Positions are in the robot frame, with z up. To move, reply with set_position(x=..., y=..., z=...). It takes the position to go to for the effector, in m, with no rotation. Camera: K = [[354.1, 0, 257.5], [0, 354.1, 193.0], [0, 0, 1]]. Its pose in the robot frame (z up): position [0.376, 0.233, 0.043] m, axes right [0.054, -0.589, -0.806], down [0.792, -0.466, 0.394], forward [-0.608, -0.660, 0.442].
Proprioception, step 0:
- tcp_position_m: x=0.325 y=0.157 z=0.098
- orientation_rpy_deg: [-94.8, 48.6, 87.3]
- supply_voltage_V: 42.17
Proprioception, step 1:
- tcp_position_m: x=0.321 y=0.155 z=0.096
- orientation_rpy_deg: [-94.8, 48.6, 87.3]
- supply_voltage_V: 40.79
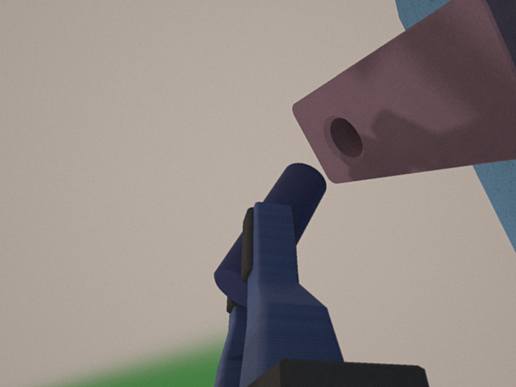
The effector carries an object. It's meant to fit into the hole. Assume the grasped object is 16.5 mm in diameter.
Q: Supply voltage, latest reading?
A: 40.79 V
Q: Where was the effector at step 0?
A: x=0.325 y=0.157 z=0.098
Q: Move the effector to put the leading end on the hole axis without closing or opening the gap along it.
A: set_position(x=0.318, y=0.159, z=0.096)
